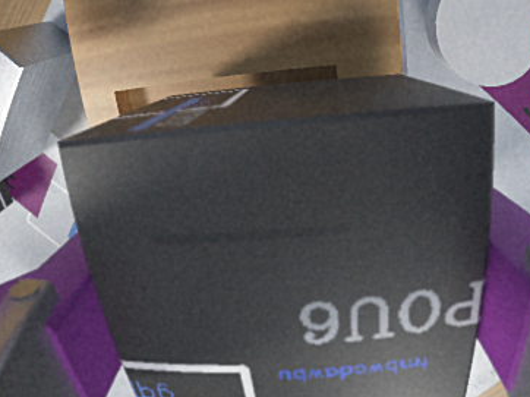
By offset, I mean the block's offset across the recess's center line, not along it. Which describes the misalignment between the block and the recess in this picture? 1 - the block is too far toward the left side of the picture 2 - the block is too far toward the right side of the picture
2

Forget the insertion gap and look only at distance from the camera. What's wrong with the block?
Too close to the camera.

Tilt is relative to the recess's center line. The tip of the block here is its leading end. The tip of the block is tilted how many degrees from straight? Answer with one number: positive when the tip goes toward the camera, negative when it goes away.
-8.1°
